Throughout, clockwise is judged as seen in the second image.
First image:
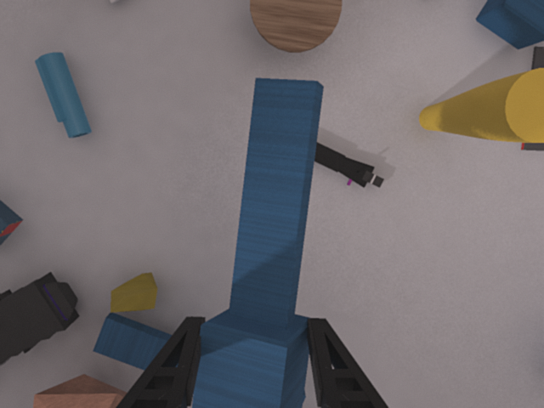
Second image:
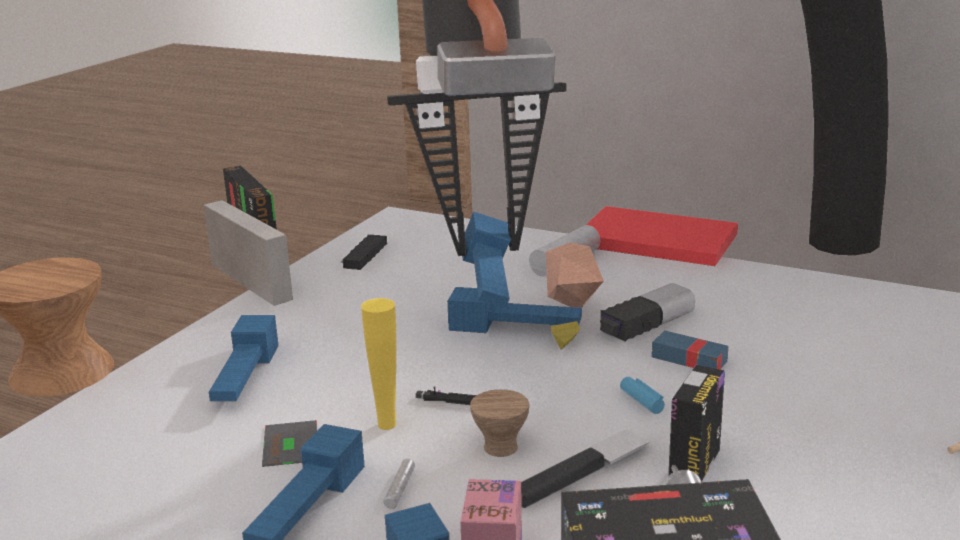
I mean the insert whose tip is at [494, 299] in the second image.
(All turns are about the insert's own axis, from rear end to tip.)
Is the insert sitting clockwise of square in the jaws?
Yes
